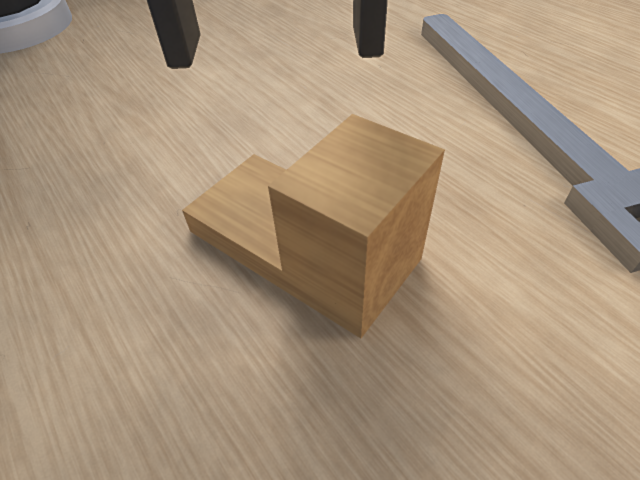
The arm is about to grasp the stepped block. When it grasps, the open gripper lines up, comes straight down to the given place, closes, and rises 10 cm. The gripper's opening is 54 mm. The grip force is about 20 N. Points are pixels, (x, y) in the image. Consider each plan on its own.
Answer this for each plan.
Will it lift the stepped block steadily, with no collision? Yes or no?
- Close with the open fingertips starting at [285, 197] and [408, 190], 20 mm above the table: No
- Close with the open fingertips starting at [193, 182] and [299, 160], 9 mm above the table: No
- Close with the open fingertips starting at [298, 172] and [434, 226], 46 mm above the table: Yes
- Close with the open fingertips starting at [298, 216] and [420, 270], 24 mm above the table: Yes
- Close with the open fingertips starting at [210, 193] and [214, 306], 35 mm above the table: No
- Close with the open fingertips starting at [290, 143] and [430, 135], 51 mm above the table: No
